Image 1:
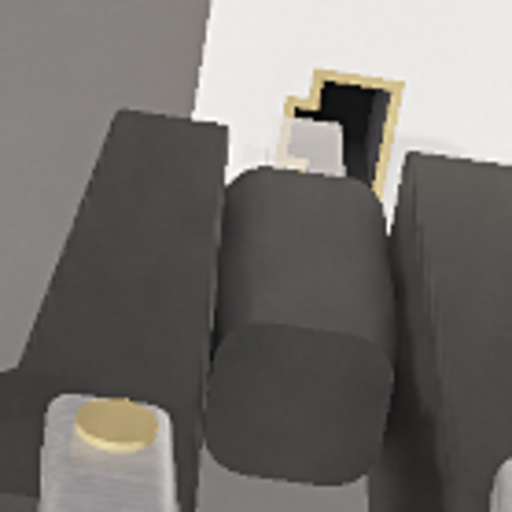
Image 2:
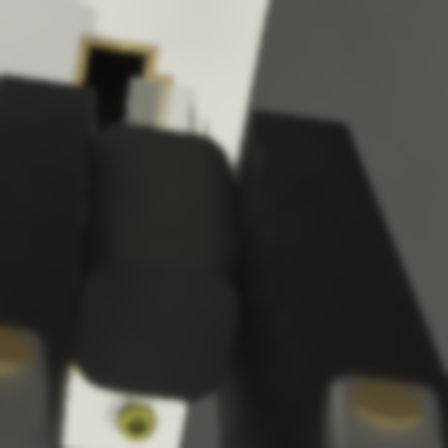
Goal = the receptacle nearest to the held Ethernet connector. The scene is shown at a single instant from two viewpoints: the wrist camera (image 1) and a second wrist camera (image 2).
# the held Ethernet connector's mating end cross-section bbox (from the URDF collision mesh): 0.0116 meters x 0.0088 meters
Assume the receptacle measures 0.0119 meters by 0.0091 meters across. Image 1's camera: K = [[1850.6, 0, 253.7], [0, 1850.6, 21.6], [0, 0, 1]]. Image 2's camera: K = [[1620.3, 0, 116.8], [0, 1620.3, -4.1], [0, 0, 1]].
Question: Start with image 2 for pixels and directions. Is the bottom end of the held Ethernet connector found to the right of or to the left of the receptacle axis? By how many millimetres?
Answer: Right, 5.0 mm
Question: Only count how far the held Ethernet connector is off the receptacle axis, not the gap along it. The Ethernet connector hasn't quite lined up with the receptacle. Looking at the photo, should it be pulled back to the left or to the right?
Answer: It should be pulled back to the left.
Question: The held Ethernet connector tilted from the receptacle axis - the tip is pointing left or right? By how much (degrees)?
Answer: 0°
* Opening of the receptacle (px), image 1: (347, 140)
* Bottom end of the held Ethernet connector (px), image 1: (296, 175)
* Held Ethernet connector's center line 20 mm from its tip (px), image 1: (296, 268)
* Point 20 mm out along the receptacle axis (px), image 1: (353, 225)
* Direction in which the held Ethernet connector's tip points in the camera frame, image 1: [0.02, -0.32, 0.95]
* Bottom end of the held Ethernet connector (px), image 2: (154, 130)
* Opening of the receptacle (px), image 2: (110, 97)
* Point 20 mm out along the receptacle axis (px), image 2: (105, 170)
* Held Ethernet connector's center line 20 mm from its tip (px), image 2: (154, 211)
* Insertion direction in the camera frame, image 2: [0.02, -0.32, 0.95]
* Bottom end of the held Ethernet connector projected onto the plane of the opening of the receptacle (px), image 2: (154, 98)
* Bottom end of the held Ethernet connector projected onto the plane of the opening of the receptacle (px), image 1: (296, 138)
